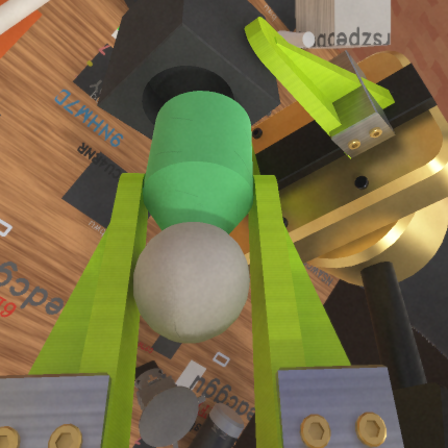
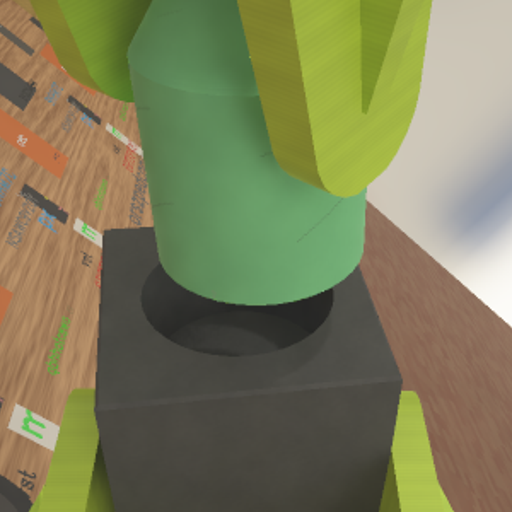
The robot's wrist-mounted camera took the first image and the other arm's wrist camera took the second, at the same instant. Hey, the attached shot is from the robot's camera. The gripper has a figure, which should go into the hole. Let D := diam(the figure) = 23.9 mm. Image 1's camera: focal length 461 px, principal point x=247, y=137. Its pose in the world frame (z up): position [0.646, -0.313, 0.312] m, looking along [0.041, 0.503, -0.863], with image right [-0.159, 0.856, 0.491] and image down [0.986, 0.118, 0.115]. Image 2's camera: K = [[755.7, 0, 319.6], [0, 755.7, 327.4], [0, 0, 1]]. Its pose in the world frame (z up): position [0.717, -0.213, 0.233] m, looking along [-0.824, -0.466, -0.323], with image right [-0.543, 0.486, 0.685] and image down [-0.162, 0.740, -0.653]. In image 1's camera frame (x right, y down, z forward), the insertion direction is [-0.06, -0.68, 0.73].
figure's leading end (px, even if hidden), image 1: x=203, y=127
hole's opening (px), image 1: x=188, y=104
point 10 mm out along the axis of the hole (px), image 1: x=187, y=129
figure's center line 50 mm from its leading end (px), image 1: x=189, y=321
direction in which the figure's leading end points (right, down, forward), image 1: [-0.02, -0.69, 0.72]
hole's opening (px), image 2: x=238, y=291
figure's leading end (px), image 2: x=262, y=245
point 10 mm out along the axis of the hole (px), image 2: x=236, y=224
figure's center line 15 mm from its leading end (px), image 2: x=255, y=124
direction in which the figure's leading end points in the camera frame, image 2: [-0.01, 0.77, 0.64]
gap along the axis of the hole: 9.0 mm
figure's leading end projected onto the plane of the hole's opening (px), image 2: x=262, y=305
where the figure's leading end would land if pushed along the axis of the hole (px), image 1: x=204, y=104

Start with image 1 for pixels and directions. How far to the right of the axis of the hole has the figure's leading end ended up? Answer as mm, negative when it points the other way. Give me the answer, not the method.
4.1

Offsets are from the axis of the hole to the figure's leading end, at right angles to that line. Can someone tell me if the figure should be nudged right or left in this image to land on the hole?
It should be nudged left.

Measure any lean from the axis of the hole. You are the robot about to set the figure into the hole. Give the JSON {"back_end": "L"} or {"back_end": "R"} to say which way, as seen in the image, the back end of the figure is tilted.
{"back_end": "L"}

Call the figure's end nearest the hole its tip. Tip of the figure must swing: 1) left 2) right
1

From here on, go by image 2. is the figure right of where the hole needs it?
yes

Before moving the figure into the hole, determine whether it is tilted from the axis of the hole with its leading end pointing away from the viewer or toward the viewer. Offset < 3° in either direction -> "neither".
neither
